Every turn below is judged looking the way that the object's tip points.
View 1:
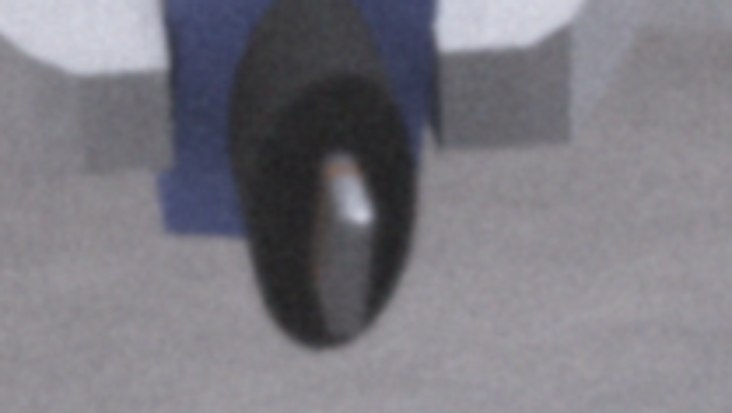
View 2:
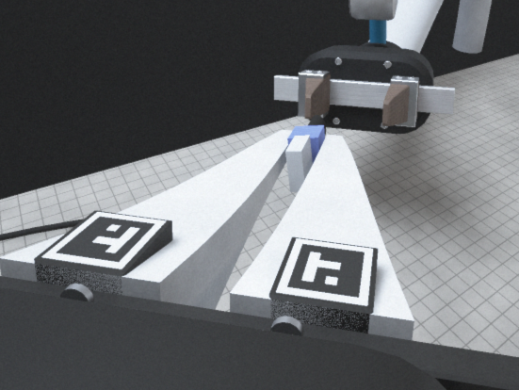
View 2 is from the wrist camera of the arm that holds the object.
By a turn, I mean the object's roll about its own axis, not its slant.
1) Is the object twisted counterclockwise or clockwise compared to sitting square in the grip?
counterclockwise
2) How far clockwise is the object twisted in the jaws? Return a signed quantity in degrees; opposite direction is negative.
-8.1
